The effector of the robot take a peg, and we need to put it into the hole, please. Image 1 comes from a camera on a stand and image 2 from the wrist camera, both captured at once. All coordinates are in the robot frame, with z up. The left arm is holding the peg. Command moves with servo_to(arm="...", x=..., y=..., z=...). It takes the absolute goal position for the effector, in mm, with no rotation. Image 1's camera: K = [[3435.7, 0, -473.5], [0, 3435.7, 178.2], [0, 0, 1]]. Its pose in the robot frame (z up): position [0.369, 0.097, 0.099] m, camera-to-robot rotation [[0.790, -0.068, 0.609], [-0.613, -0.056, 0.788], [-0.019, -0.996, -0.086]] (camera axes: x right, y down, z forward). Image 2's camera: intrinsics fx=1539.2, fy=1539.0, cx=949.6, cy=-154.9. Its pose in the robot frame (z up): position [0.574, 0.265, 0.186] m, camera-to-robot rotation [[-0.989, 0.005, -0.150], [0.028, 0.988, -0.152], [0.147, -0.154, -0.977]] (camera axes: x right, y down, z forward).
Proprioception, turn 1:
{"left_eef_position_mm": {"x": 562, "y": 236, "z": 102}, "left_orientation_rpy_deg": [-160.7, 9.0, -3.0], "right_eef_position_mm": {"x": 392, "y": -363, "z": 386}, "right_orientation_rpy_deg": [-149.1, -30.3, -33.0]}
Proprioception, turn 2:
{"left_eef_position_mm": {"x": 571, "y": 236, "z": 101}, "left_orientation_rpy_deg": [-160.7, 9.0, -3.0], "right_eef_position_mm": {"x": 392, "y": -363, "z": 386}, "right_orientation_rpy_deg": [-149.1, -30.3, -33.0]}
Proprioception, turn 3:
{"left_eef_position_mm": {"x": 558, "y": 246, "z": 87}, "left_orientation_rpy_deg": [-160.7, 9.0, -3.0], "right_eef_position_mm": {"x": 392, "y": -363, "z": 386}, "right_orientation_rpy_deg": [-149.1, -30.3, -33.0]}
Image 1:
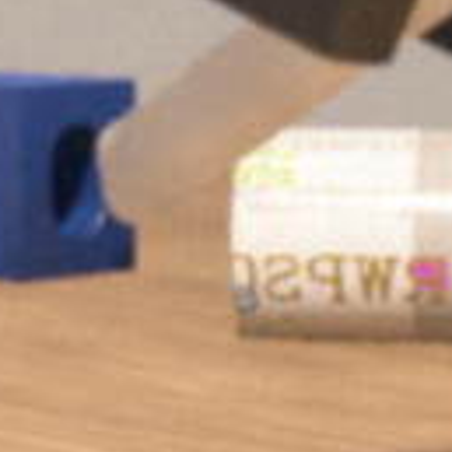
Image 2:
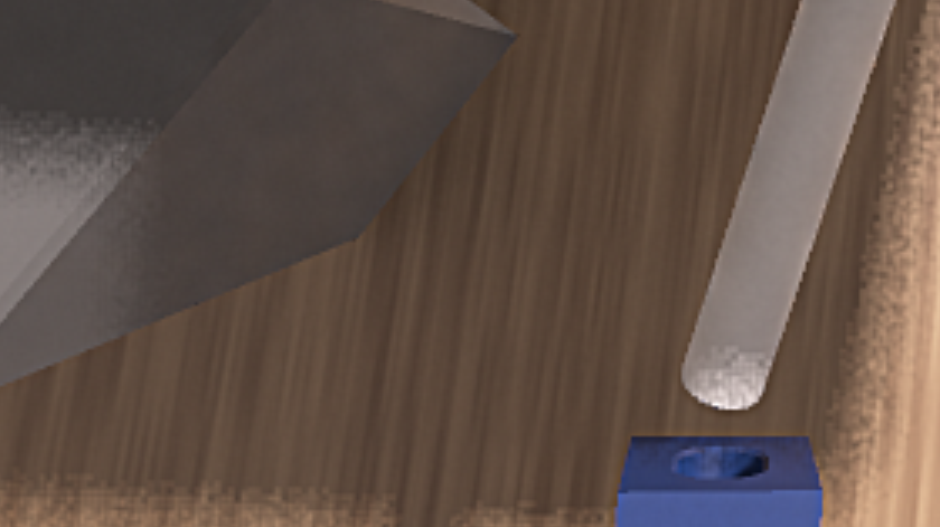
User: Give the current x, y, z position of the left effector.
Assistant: {"x": 558, "y": 246, "z": 87}
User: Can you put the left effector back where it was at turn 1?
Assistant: servo_to(arm="left", x=562, y=236, z=102)
